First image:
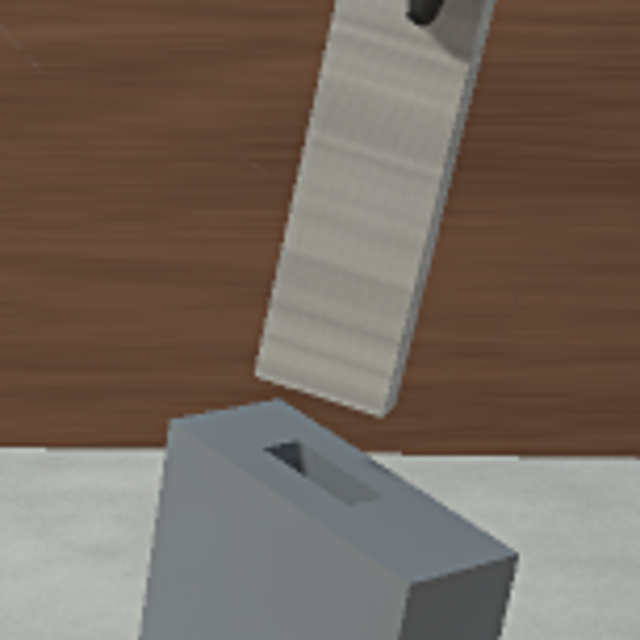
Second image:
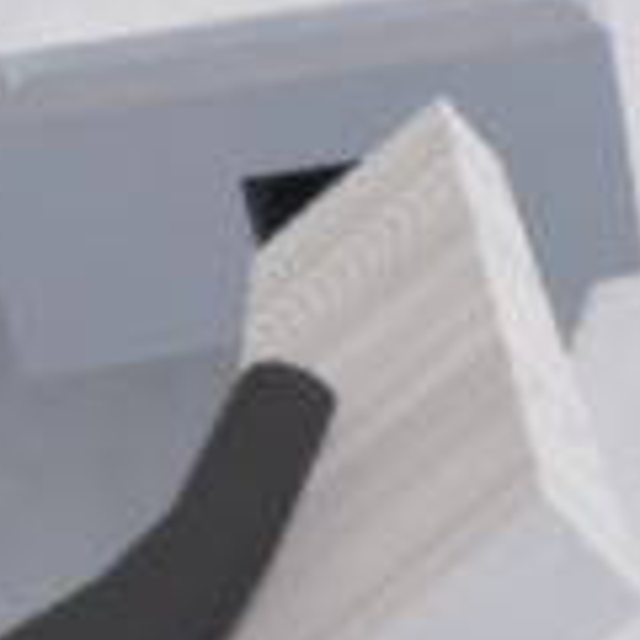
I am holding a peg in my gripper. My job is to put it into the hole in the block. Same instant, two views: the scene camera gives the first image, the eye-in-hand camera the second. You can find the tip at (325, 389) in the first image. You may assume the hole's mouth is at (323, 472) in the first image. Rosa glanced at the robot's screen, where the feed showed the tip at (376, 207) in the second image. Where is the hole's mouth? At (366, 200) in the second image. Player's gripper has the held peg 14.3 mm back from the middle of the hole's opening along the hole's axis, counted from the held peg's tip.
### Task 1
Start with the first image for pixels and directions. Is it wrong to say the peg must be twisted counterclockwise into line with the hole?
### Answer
Yes
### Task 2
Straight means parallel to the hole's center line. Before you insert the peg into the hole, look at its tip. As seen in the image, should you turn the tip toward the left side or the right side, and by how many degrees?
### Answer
The right side, 3 degrees
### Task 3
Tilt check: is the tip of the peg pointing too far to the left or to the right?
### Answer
left
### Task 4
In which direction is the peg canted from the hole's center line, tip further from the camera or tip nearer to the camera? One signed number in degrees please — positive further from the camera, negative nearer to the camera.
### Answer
-3
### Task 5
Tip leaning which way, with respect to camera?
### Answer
Toward the camera.
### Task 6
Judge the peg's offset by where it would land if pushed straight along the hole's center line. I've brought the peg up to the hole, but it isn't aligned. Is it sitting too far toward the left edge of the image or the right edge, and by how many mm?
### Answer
The left edge, 2 mm
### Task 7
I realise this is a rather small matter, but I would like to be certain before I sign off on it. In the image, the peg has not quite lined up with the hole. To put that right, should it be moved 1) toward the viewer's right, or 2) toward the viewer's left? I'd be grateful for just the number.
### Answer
1
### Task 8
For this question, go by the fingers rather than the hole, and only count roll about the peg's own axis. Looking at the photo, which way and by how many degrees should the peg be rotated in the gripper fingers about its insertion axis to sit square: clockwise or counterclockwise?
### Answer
counterclockwise, 8°
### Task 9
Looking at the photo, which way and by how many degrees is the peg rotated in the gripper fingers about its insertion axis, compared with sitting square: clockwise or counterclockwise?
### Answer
clockwise, 8°
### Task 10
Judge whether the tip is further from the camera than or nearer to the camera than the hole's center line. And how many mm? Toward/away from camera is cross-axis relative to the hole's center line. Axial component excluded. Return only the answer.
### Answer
0 mm
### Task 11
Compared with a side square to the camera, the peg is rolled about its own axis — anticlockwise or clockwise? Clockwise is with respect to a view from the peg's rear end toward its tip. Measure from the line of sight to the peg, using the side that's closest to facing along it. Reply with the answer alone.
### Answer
Clockwise
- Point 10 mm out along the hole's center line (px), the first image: (333, 416)
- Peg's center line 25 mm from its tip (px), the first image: (360, 239)
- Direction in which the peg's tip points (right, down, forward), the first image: [-0.23, 0.89, 0.39]
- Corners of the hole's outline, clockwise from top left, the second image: (239, 178), (473, 141), (488, 222), (258, 260)
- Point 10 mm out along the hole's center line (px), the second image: (366, 219)
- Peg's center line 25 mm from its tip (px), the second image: (384, 285)
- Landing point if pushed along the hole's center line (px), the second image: (375, 181)
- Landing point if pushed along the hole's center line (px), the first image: (310, 471)
